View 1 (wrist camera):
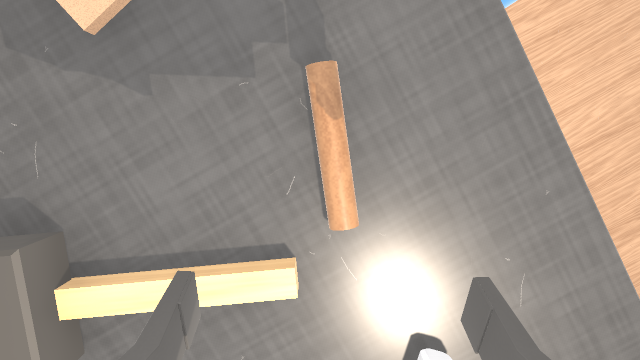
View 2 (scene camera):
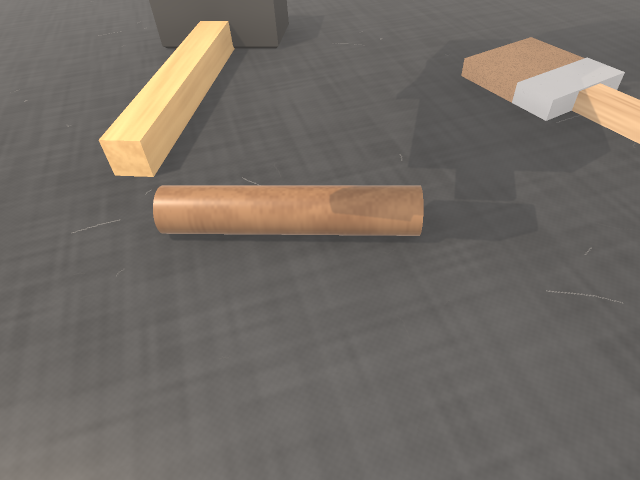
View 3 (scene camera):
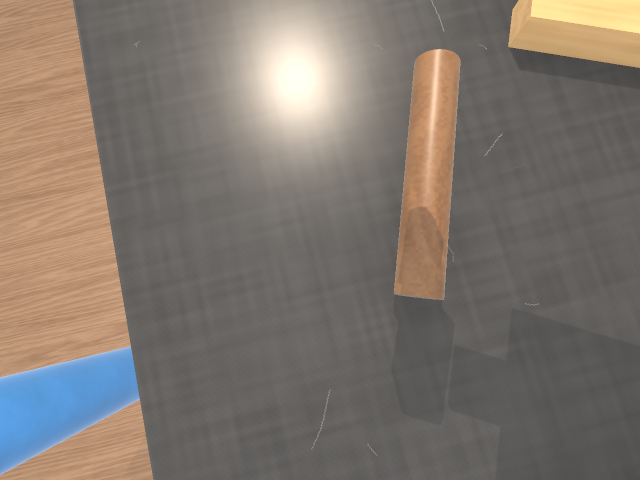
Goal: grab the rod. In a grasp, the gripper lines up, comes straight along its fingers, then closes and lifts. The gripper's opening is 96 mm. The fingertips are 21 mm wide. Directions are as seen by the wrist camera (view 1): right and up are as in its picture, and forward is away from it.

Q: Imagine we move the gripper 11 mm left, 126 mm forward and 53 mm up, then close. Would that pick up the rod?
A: Yes.
